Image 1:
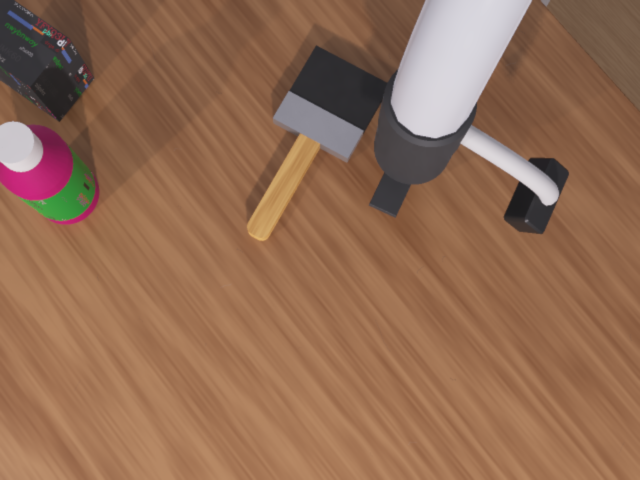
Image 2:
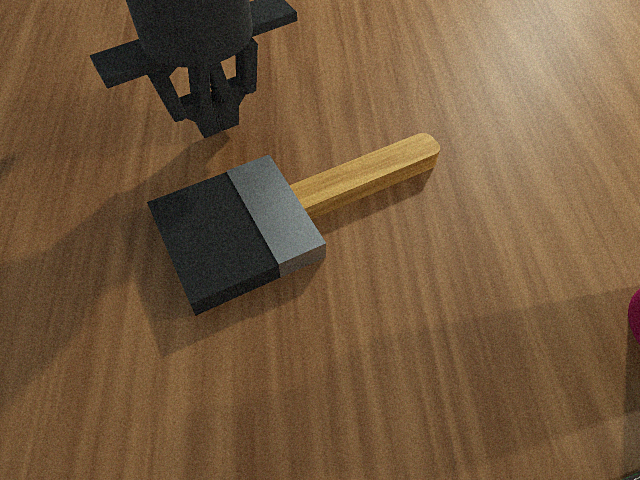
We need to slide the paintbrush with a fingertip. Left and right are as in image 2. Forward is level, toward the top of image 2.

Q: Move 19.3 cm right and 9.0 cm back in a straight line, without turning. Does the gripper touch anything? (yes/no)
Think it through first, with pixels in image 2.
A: Path of the gripper's tip: (218, 127) to (578, 249)
Height above the table: 0.5 cm to 0.5 cm
After 4.6 cm, a finger hits the paintbrush at (267, 156).
Answer: yes
